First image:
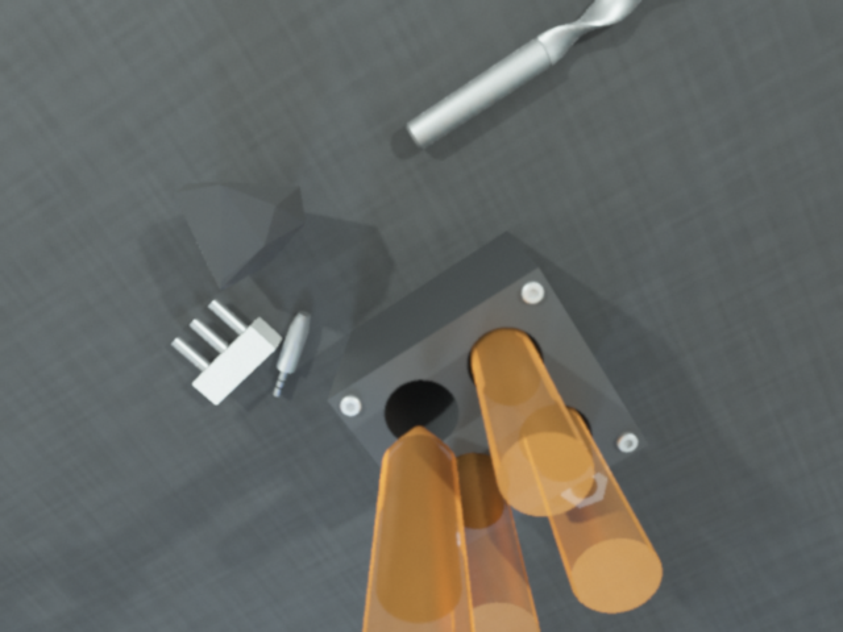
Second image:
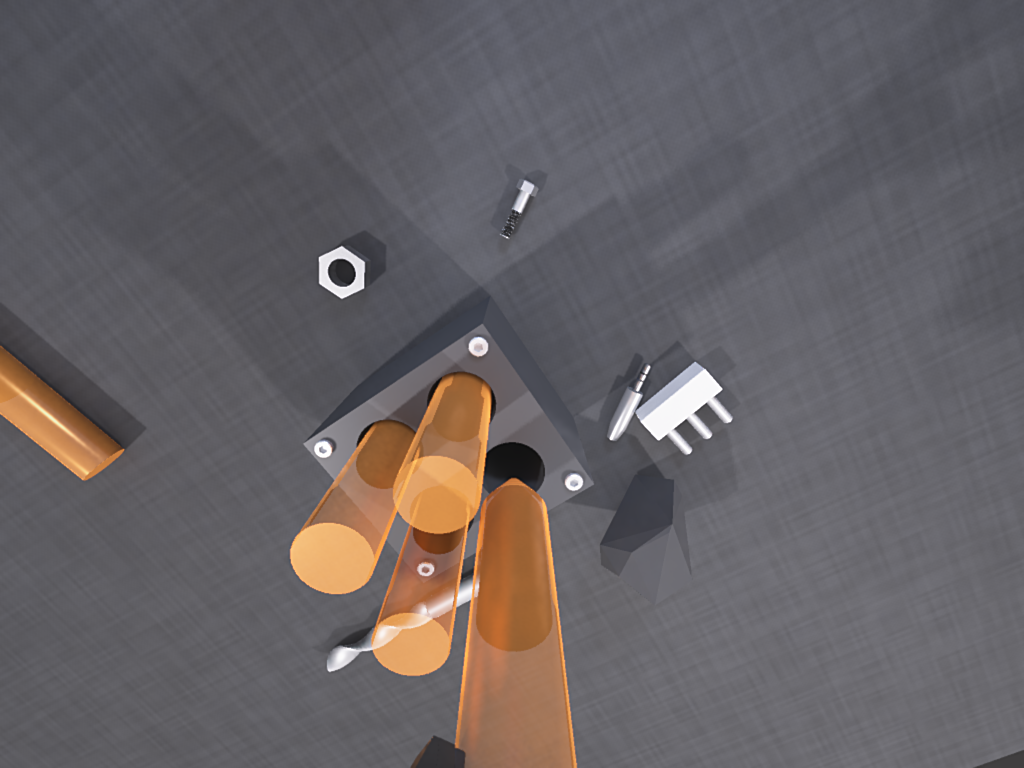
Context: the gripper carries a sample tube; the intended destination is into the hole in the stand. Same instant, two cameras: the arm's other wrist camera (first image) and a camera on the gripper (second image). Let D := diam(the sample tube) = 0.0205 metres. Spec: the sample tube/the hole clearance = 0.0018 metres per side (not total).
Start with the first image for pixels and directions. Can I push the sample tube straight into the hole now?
Yes. It's lined up and straight, so push it straight in.

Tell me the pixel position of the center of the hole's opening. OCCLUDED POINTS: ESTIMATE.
(421,413)

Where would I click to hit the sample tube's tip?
(419,434)

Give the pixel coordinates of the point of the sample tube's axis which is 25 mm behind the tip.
(419,481)

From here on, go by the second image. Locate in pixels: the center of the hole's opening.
(512,472)

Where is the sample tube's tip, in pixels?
(513,485)

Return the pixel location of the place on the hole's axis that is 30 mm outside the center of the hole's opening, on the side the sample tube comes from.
(511,518)

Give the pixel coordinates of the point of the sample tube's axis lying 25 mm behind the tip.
(513,526)

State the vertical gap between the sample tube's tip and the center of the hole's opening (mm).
11.2

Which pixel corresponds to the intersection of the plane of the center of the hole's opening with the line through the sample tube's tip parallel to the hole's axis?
(513,469)

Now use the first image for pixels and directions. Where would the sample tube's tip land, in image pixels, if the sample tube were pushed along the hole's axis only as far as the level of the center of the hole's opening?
(419,416)
